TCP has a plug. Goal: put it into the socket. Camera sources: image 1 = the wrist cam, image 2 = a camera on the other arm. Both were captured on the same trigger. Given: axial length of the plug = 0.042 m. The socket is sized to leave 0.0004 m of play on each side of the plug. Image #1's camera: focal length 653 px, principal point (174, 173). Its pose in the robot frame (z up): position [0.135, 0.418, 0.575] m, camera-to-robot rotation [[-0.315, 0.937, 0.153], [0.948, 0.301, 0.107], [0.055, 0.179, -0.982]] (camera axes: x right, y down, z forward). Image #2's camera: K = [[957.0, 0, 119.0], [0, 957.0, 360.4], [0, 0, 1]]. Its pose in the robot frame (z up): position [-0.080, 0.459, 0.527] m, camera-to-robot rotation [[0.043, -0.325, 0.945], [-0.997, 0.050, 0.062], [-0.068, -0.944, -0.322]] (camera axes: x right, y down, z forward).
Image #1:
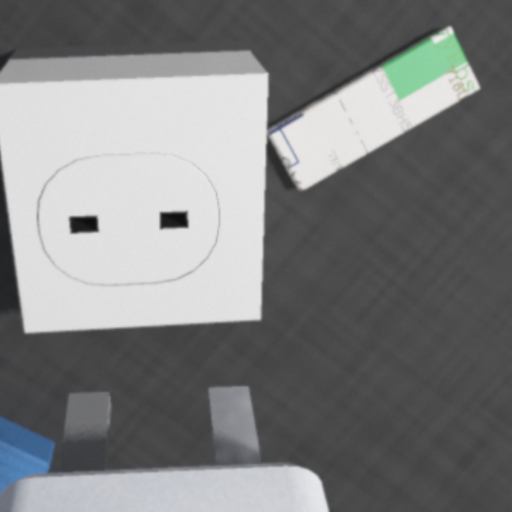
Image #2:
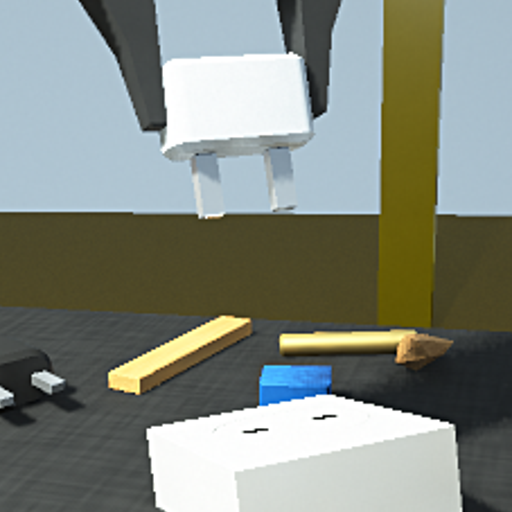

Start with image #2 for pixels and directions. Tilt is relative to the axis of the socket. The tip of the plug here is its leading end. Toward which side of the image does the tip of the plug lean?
Right
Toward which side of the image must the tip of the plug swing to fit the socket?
Left
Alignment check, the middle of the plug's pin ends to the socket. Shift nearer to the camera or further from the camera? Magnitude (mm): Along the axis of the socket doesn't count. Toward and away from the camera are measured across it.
Further, 1.2 mm
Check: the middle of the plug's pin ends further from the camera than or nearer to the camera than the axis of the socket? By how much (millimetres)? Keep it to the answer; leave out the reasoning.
Nearer, 1.2 mm
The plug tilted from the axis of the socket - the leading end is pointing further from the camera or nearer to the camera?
Nearer
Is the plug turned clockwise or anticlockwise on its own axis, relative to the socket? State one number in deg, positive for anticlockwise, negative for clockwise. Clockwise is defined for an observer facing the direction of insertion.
0.0
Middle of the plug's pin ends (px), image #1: (159, 396)
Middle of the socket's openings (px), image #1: (129, 222)
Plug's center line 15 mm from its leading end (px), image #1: (161, 480)
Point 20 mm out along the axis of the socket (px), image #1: (128, 263)
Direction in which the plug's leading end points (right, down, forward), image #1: [-0.04, -0.49, 0.87]
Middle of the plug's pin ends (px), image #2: (248, 213)
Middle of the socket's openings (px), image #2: (290, 423)
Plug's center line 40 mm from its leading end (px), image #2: (228, 70)
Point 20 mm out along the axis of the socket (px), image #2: (282, 354)
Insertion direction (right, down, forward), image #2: [0.13, 0.98, 0.13]
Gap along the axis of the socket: 60.4 mm
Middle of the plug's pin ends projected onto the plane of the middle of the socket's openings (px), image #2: (272, 426)
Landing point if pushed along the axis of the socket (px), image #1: (149, 225)
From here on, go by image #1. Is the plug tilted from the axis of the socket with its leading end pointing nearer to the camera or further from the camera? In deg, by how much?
Nearer, 7.3 degrees
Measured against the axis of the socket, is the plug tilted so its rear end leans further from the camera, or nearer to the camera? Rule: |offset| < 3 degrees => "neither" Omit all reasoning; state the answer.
Further
